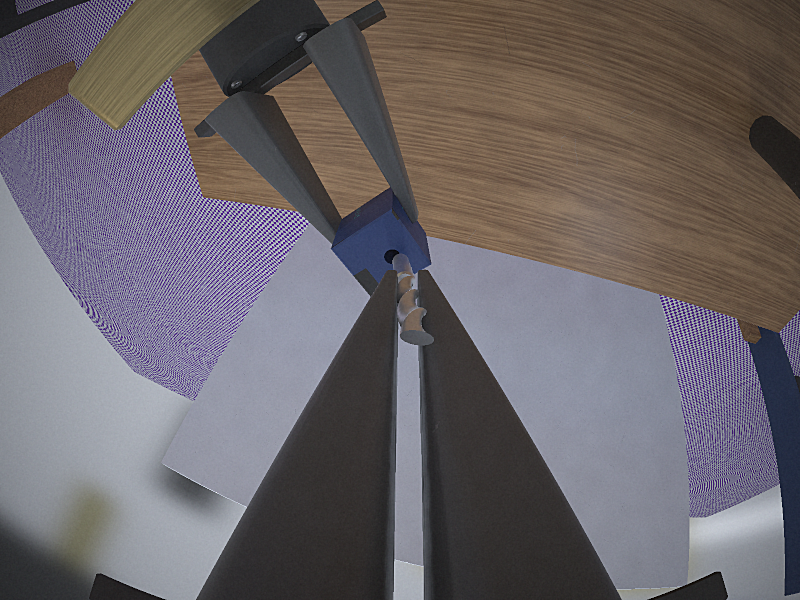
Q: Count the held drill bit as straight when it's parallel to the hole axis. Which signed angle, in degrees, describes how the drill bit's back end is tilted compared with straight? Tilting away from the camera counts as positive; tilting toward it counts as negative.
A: -18°
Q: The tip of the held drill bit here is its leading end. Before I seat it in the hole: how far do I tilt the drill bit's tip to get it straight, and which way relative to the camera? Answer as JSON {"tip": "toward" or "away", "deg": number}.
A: {"tip": "toward", "deg": 18}
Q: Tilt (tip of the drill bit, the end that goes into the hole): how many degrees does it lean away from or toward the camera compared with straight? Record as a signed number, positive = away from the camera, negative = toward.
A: 18°
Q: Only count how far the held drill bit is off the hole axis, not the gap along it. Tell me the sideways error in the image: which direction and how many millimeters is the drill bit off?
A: Right, 3 mm
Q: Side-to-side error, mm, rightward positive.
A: 3 mm
